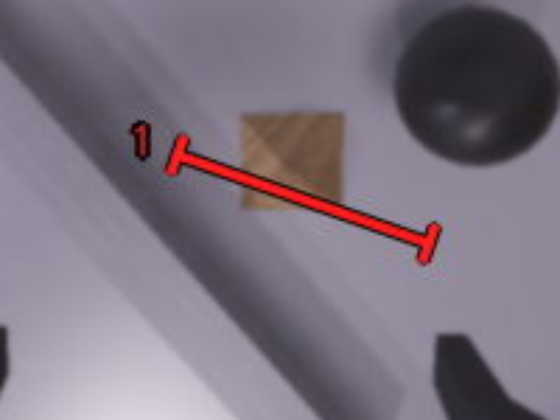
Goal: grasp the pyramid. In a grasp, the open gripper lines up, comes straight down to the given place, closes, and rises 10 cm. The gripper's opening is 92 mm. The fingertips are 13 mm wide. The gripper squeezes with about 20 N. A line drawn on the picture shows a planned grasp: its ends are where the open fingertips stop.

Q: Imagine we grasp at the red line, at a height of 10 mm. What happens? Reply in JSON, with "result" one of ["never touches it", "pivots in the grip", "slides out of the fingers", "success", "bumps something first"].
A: {"result": "slides out of the fingers"}
